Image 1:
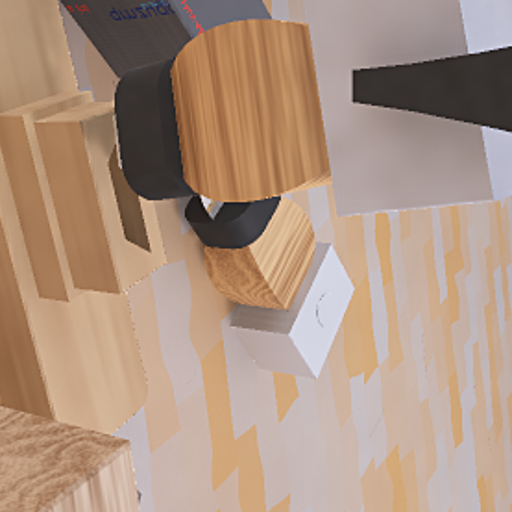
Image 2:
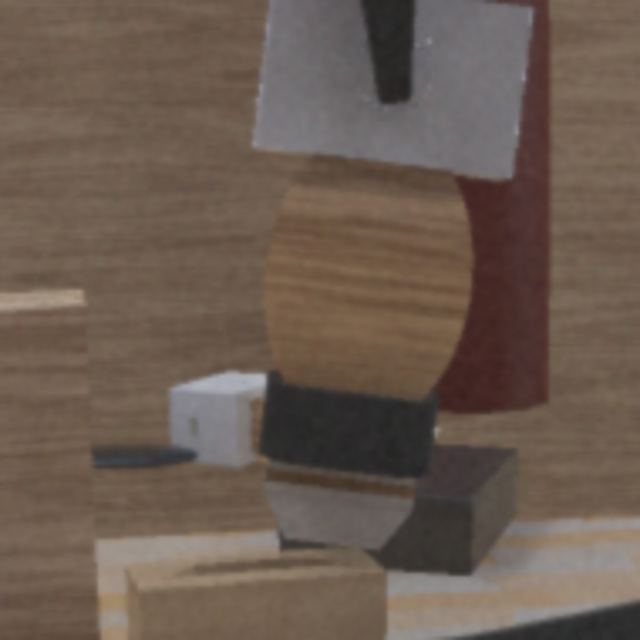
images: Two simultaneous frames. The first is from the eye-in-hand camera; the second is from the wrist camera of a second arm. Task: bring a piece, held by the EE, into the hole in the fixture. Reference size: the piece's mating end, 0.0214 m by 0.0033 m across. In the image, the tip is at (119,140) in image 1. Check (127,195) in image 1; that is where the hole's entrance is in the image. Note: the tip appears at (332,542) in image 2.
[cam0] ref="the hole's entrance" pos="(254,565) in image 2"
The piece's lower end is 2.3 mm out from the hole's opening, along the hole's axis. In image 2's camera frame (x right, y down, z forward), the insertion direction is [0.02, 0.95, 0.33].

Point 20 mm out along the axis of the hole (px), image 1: (205,199)
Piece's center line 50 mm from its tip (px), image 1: (332,98)
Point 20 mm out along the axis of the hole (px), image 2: (251,428)
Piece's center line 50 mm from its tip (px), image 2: (375,197)
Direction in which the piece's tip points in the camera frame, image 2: [-0.11, 0.95, 0.29]
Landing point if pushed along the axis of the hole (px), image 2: (332,558)
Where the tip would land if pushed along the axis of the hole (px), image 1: (111,140)
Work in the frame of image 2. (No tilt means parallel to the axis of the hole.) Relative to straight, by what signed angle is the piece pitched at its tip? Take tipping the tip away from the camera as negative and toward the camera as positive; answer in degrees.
+2°
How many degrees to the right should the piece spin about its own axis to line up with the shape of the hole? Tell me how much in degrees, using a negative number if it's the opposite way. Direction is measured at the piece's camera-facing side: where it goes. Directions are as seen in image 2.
15
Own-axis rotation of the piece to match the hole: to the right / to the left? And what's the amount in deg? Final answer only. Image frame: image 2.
Right, 15 degrees
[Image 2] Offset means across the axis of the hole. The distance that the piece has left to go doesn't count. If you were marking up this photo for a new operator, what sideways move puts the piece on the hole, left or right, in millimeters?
Left, 11.3 mm
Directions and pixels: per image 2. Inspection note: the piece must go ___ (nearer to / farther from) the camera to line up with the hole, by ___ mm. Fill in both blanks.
Nearer to, 3.6 mm
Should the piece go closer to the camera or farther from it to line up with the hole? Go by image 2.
Closer
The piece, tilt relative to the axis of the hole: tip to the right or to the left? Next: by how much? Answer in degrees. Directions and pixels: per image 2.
Left, 8 degrees
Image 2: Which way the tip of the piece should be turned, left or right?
It should be turned to the right.
